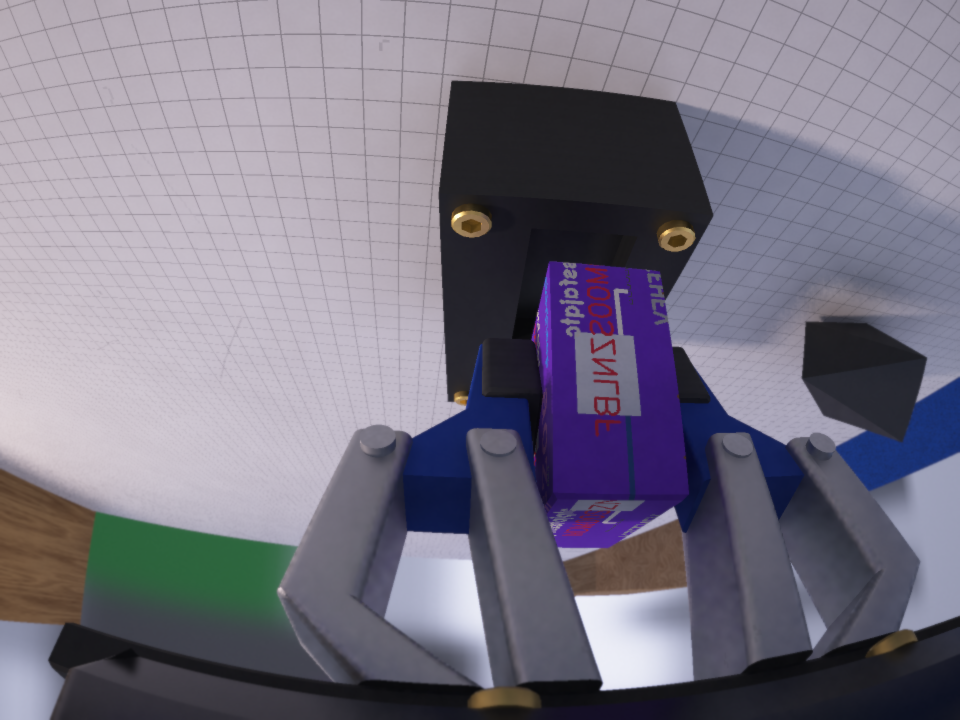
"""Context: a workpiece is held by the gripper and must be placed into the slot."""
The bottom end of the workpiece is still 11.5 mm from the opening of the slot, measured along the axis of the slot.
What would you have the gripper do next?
Swing the workpiece's back end 2.4 degrees away from the camera, pivoting on its leading end. Move the workpiece 2.5 mm left and 5.6 mm away from the camera. Then push it straight in.

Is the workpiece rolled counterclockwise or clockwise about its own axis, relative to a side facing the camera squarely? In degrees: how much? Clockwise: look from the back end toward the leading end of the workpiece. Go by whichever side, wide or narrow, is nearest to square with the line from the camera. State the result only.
Clockwise, 13.2 degrees
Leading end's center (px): [581, 329]
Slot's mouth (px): [566, 295]
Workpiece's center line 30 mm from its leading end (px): [587, 486]
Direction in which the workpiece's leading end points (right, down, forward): [0.05, -0.87, 0.48]
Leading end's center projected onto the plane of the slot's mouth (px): [577, 278]
